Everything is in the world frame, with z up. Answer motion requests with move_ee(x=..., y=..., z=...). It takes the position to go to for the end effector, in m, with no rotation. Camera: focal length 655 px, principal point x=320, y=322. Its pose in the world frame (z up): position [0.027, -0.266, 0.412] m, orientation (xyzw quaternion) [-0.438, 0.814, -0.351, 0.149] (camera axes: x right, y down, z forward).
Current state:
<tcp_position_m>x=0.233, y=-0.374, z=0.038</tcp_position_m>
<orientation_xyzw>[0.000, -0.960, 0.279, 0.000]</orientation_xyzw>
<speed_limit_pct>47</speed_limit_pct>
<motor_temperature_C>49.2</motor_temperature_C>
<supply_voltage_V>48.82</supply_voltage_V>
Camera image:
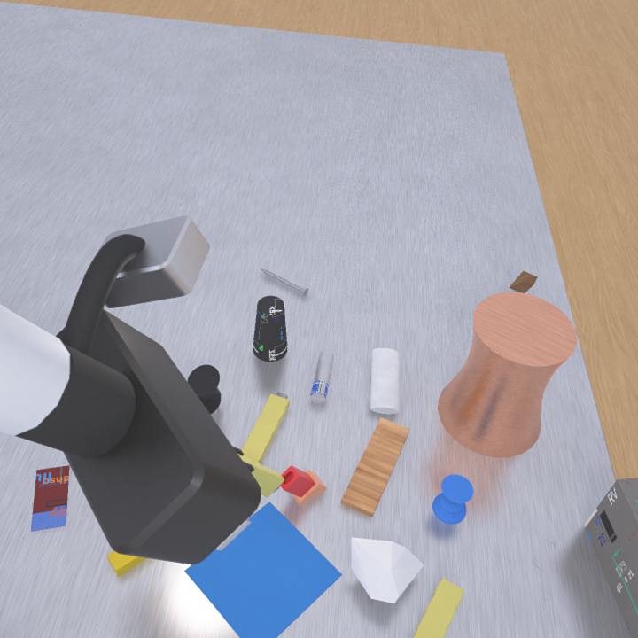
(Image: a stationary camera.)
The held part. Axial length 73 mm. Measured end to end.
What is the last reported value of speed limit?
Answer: 47%

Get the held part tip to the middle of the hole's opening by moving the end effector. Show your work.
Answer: Now at x=0.233, y=-0.374, z=0.038
Move by x=0.000, y=-0.010, z=0.003
x: 0.233 + 0.000 = 0.233
y: -0.374 - 0.010 = -0.384
z: 0.038 + 0.003 = 0.041
Answer: move_ee(x=0.233, y=-0.384, z=0.041)
